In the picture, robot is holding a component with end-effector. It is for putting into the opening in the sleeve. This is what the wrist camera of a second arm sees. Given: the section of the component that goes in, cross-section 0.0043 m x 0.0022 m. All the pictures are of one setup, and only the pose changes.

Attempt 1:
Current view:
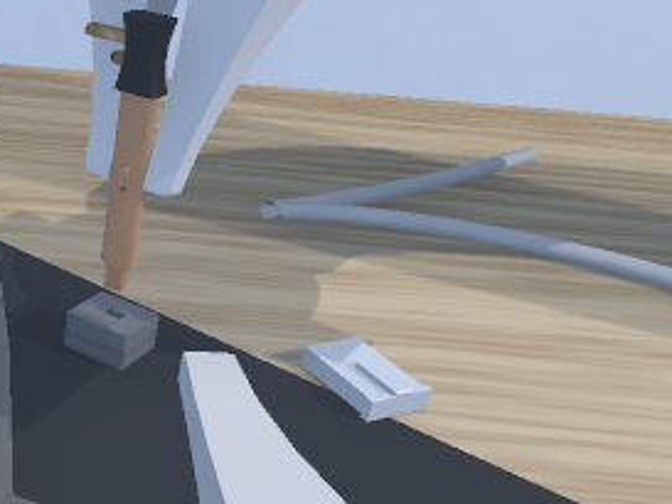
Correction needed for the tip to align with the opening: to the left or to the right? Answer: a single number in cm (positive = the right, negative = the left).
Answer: 0.1
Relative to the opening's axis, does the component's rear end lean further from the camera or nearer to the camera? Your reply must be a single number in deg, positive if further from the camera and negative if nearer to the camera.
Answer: -1
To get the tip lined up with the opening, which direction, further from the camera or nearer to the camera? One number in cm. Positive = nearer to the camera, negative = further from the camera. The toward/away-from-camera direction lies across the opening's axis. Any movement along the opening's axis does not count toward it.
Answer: -0.1
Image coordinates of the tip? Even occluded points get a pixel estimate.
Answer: (114, 287)
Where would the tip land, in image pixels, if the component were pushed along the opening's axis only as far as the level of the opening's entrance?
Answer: (110, 315)

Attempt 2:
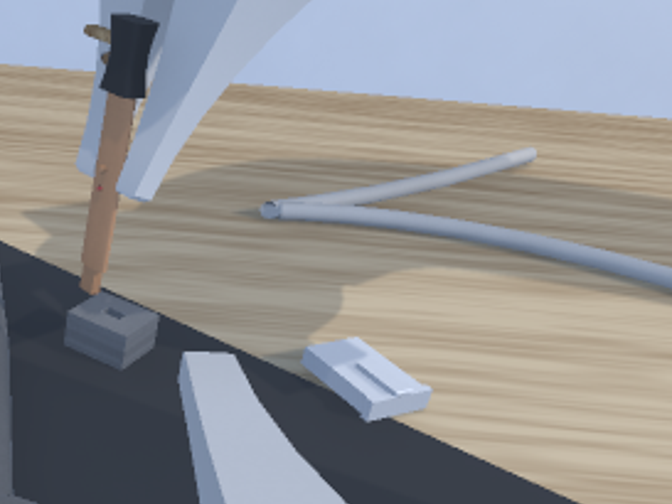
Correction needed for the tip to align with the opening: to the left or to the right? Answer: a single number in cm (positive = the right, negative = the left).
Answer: 0.6
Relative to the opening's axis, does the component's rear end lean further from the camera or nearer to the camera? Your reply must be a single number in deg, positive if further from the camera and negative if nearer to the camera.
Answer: 4
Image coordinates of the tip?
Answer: (89, 290)
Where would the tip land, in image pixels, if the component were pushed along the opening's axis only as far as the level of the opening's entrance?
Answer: (86, 311)

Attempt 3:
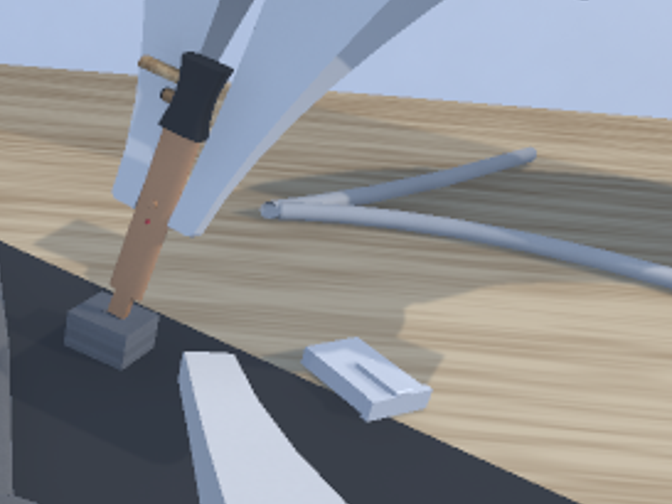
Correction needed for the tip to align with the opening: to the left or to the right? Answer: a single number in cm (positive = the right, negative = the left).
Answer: -0.1
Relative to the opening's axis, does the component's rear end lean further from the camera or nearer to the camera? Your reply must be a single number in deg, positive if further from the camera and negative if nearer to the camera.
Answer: 0
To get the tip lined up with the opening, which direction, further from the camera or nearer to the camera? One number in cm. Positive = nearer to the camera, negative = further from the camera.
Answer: -0.1
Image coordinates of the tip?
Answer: (117, 314)
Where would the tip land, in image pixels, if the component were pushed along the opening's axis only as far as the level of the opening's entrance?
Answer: (117, 316)

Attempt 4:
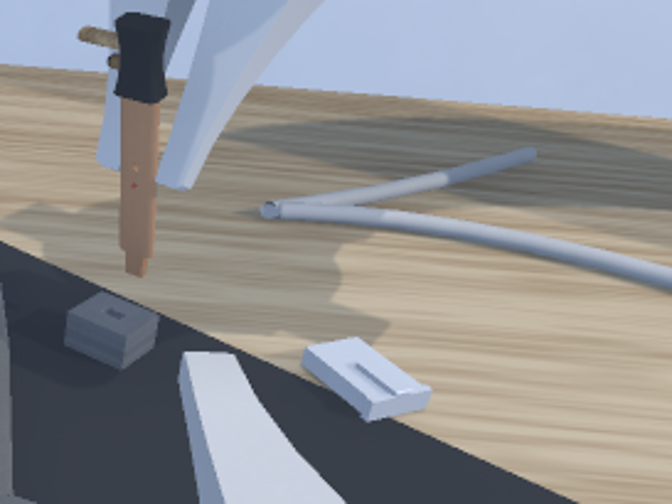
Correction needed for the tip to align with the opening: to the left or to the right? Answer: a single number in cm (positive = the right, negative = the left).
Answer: -0.4
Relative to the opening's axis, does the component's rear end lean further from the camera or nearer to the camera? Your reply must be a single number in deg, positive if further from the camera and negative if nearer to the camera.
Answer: -11
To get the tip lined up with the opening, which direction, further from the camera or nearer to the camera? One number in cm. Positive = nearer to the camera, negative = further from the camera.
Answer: 0.5
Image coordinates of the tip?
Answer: (136, 272)
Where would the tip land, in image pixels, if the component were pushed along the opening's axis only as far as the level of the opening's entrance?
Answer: (131, 304)

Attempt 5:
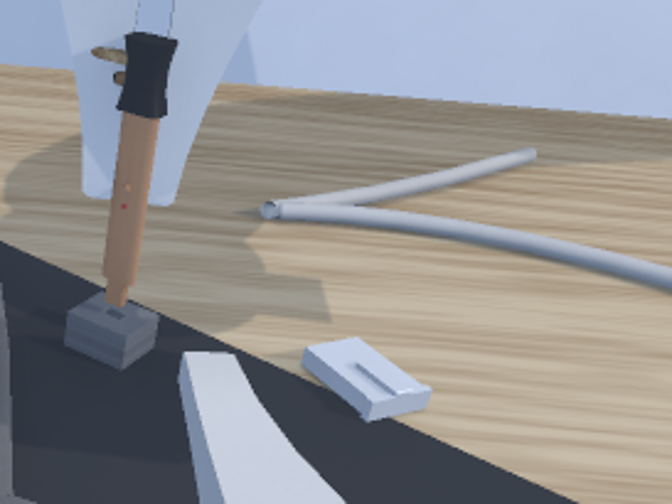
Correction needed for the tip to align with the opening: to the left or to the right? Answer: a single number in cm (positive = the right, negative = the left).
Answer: 0.0
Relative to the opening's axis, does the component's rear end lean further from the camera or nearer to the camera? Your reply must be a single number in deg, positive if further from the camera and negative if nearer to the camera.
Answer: 0
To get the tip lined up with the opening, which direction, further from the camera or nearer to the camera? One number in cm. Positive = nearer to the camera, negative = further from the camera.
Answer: 0.0
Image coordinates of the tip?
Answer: (115, 303)
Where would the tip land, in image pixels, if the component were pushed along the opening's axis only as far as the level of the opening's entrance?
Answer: (113, 313)
